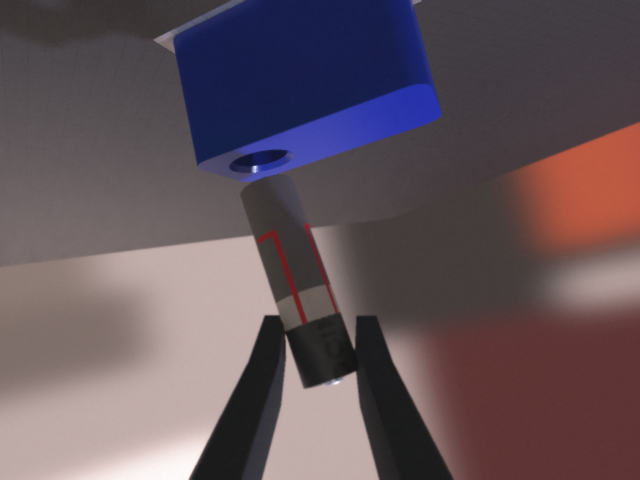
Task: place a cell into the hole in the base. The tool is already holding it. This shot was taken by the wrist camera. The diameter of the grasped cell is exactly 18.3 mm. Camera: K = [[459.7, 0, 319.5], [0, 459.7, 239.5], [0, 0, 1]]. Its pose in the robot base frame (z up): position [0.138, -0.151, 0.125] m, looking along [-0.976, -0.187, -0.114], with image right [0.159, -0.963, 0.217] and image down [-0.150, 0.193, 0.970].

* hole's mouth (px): (261, 161)
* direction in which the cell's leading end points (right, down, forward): [-0.33, -0.92, 0.23]
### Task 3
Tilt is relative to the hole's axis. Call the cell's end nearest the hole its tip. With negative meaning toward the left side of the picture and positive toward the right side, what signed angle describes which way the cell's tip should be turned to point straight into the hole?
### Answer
+6.5°
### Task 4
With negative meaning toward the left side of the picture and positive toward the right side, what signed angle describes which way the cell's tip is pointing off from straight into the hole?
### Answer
-6.5°
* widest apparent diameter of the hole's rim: 55 px
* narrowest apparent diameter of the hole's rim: 17 px
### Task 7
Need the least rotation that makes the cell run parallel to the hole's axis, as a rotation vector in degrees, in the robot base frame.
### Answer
[-6, -8, 0]
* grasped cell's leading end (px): (266, 187)
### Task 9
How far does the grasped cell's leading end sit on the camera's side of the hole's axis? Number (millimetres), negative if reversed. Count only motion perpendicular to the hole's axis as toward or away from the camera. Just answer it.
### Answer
3
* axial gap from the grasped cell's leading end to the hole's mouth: 10 mm
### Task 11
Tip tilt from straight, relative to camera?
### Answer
7.2° away from the camera.
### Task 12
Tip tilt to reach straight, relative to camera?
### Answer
7.2° toward the camera.
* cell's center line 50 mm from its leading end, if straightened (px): (298, 336)
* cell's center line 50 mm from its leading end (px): (316, 331)
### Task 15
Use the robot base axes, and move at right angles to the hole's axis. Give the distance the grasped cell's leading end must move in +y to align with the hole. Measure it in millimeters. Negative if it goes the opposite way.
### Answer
-1
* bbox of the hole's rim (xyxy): [234, 151, 288, 171]
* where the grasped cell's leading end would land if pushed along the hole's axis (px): (260, 159)
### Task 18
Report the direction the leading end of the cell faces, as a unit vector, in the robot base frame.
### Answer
[-0.14, 0.10, -0.99]
